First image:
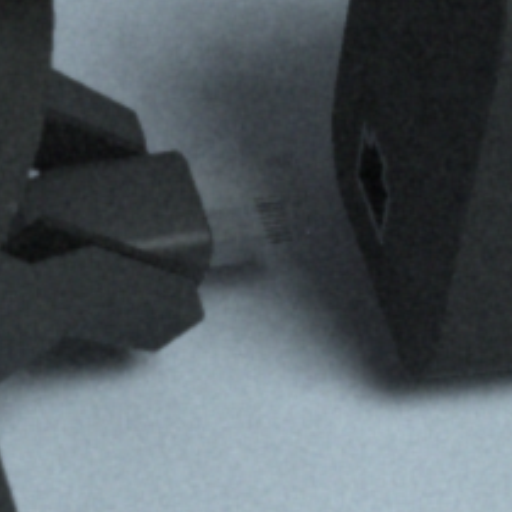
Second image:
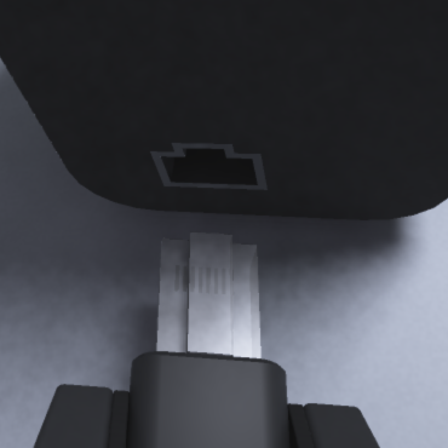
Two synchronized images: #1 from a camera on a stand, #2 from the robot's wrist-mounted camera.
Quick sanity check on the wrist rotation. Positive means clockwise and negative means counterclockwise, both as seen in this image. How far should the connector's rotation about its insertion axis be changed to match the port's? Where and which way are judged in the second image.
-14°

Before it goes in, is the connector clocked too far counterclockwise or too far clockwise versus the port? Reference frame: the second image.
clockwise

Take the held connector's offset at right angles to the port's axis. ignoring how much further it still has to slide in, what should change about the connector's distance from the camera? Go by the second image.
make it closer

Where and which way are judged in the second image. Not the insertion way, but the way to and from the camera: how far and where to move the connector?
1 mm closer to the camera

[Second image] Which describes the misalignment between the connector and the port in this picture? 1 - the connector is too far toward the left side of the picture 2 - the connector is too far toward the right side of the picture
2

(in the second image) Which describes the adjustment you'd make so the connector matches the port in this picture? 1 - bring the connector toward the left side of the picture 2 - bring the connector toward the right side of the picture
1

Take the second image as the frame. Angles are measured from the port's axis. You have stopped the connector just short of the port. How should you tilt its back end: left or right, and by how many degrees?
Left, 6°

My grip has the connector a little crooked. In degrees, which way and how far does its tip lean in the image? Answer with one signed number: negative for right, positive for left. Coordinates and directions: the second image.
6°

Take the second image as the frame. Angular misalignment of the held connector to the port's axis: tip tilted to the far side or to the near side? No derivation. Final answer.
Far side
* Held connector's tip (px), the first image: (294, 203)
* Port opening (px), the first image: (372, 184)
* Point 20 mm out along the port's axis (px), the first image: (229, 197)
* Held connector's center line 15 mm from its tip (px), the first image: (190, 218)
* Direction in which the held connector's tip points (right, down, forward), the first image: [0.94, -0.19, 0.28]
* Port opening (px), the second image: (209, 170)
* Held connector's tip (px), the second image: (207, 252)
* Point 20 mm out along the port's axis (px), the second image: (190, 316)
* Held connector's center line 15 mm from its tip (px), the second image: (205, 371)
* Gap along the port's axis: 11 mm
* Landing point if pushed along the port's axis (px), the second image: (216, 176)
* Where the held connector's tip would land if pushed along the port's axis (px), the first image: (372, 195)
